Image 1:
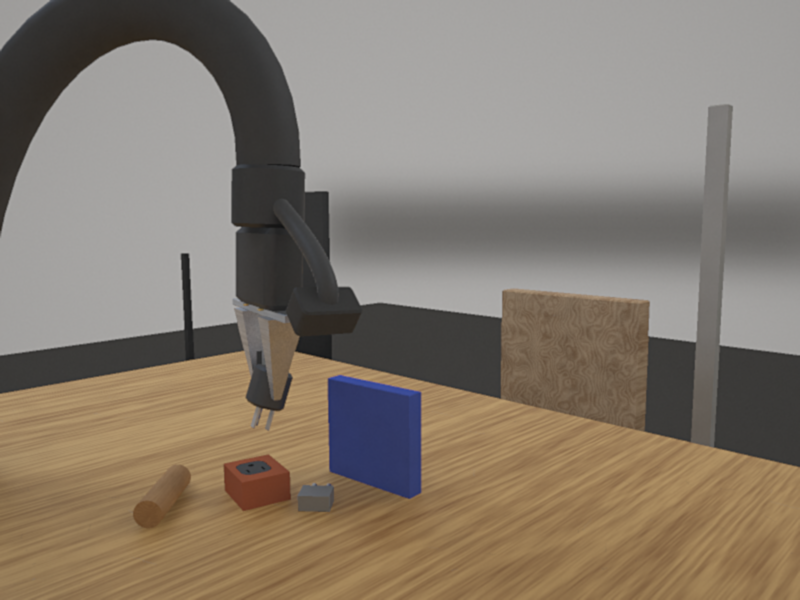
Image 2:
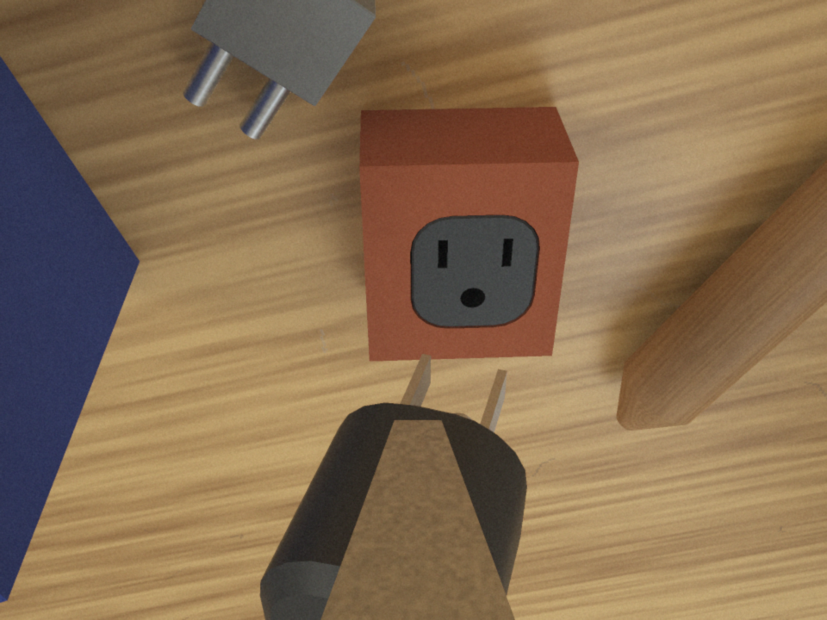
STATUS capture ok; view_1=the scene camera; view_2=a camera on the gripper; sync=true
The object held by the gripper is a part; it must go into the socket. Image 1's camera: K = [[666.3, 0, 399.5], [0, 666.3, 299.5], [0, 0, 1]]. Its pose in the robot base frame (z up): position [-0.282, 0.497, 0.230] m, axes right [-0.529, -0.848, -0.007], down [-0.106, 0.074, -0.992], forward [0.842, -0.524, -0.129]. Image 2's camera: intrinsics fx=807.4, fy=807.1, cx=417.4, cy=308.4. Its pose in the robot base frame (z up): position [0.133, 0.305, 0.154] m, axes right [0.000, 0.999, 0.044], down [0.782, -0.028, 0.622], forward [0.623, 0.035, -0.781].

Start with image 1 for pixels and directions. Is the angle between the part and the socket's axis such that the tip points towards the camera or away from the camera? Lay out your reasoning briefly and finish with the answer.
If it were straight, the part would be seen about 72° from end-on
It's seen about 80° from end-on
Its back end leans 80 - 72 = 8° away from the camera, so its tip points towards the camera
Answer: towards

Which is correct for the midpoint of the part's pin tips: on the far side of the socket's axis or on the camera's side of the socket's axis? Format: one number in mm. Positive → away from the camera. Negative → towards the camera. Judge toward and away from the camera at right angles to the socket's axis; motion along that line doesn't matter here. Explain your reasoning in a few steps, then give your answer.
Image 1: tip at [257, 427], socket at [253, 467]
Image 2: tip at [463, 396], socket at [474, 274]
Let g be the gap along the axis, d the offset away from image 1's camera, and s the offset to the right in image 1
s ≈ 4.4 mm
In image 1 it looks 31.9 mm out along the axis: 0.93 g + 0.36 d = 31.9
In image 2 it looks -5.2 mm across the axis (right is positive): -0.49 d - 0.87 s = -5.2
Solving: g = 33.2 mm, d = 2.8 mm
Answer: 2.8

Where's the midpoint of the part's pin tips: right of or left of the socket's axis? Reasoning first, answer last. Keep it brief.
Tip at [257, 427], socket at [253, 467]
Gap along the axis ≈ 33.0 mm
Pushed straight in, it lands at [258, 465]
Its miss has a component of 5.5 px right
Scale that way ≈ 1.25 px/mm
Offset = 5.5 / 1.25 = 4.4 mm
Answer: right
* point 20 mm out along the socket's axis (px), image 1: [252, 444]
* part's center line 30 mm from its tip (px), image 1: [267, 391]
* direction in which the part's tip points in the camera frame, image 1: [-0.27, 0.96, -0.06]
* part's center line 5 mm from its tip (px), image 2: [455, 417]
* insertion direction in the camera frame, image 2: [-0.04, -0.62, 0.78]
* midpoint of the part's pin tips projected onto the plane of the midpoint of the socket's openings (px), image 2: [448, 280]

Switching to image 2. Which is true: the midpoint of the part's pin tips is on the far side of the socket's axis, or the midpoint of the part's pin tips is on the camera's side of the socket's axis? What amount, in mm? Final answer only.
far side, 0.5 mm

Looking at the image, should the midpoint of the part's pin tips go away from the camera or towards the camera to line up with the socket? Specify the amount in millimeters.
towards, 0.5 mm
